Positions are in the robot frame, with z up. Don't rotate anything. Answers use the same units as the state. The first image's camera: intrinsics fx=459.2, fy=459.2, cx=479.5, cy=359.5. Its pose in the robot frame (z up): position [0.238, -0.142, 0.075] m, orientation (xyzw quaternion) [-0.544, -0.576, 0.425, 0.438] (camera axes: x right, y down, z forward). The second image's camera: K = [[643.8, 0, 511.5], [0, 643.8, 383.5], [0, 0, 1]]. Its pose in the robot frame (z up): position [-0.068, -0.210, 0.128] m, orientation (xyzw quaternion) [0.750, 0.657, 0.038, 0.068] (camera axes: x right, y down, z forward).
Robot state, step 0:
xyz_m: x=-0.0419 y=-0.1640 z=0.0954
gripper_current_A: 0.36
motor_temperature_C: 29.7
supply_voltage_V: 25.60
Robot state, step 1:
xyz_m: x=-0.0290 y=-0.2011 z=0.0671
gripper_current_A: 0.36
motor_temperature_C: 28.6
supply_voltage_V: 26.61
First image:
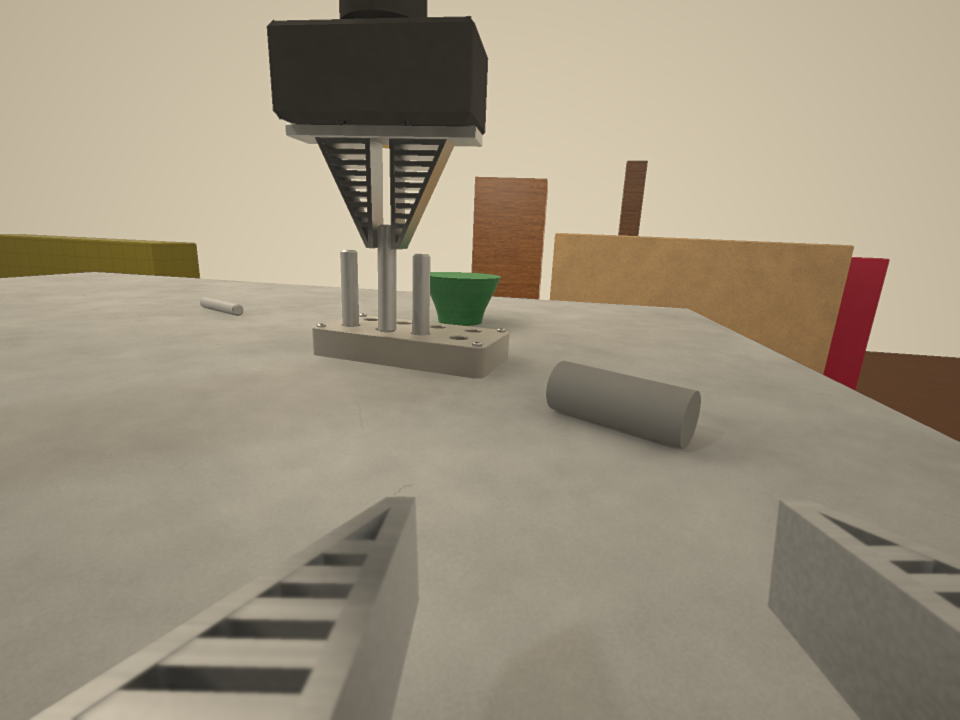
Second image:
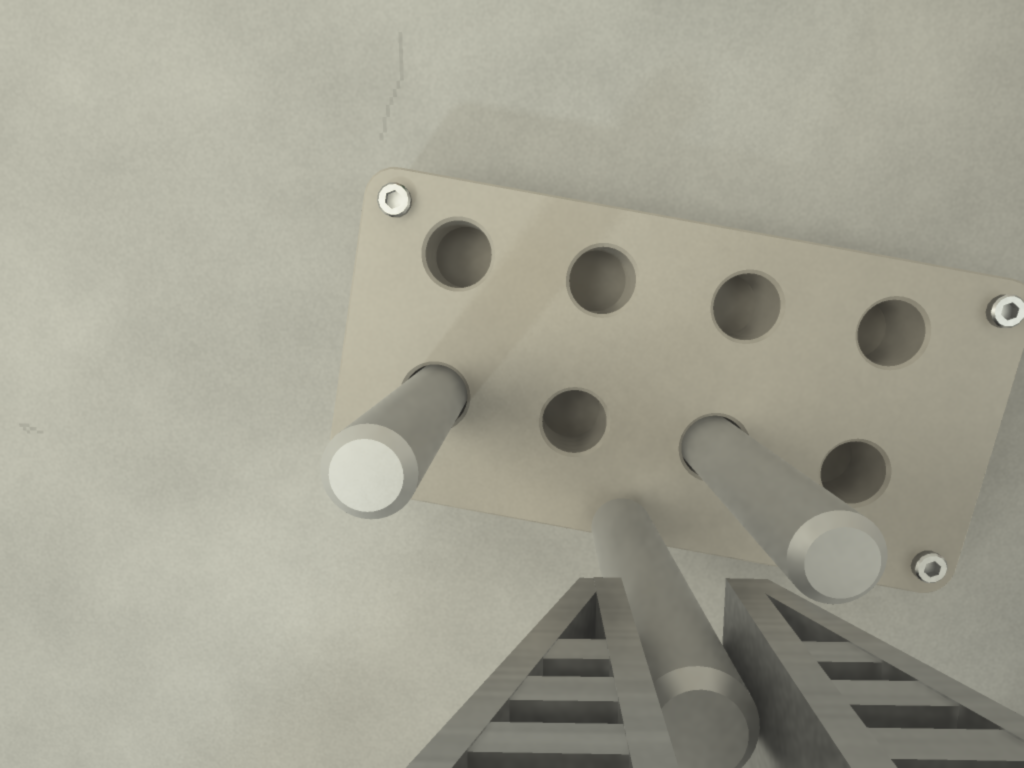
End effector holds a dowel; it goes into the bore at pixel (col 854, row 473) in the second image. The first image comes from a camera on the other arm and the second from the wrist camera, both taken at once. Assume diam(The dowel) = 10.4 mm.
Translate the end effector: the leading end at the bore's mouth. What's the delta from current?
x=-0.0035 y=0.0417 z=-0.0024
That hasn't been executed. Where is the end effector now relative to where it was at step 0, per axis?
x=0.0129 y=-0.0371 z=-0.0283
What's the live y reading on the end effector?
-0.2011
